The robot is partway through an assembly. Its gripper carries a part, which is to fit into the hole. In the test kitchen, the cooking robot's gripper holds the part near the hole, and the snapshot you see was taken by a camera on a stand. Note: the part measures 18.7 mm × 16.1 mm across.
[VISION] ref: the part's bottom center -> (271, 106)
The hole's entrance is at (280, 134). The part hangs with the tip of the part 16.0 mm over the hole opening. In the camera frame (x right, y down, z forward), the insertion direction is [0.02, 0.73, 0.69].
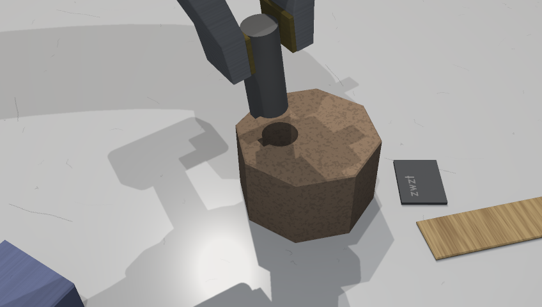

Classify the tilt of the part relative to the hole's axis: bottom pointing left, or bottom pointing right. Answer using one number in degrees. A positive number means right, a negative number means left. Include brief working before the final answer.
Bottom at (271, 106)
30 mm back along its center line: (263, 56)
If it were straight, that would be at (269, 53)
The difference has a component of 6.2 px left
At about 2.28 px/mm, that's 6.2 / 2.28 = 2.7 mm
Its top leans asin(2.7 / 30) = 5° that way, so its bottom points right
Final answer: 5
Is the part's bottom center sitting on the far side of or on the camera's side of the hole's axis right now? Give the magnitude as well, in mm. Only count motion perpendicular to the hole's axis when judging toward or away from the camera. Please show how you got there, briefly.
Bottom at (271, 106), hole at (280, 134)
Gap along the axis ≈ 16.0 mm
Pushed straight in, it lands at (272, 131)
Its miss has a component of 2.6 px away from the camera
Scale that way ≈ 1.35 px/mm
Offset = 2.6 / 1.35 = 1.9 mm
Final answer: 1.9 mm to the far side
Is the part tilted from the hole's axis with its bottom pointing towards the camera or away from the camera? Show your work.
If it were straight, the part would be seen about 51° from end-on
It's seen about 47° from end-on
Its top leans 51 - 47 = 4° towards the camera, so its bottom points away from the camera
Final answer: Away
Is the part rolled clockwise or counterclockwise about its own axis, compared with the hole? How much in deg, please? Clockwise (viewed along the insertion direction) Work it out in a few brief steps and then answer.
Across its bottom, its midline runs from (255, 115) to (287, 97)
Matched to the hole, that would run from (255, 115) to (287, 97)
So it's rolled about 0°
Final answer: 0 deg
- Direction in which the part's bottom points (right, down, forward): [0.11, 0.67, 0.73]
